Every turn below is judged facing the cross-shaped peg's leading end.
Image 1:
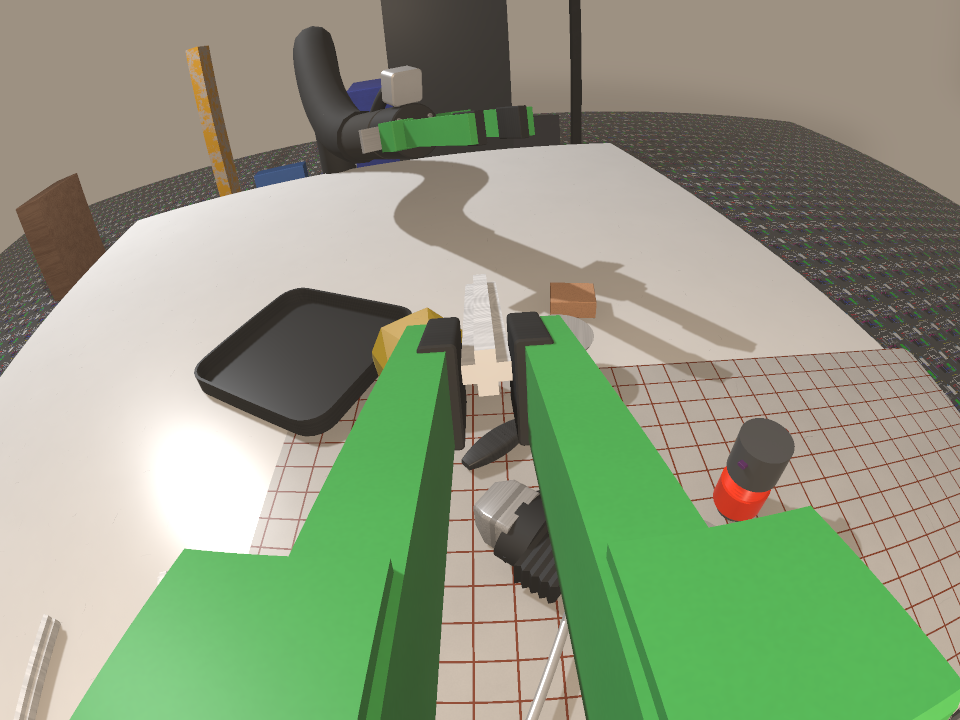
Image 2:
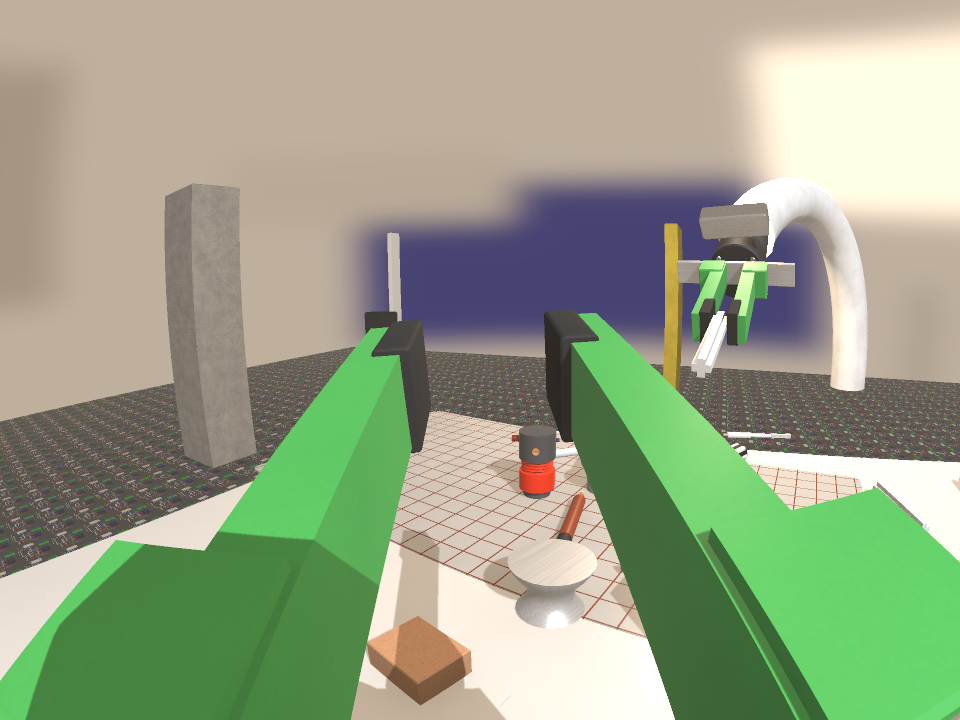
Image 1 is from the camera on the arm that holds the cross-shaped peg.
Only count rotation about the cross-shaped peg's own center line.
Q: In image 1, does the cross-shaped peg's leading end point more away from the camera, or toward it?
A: Away
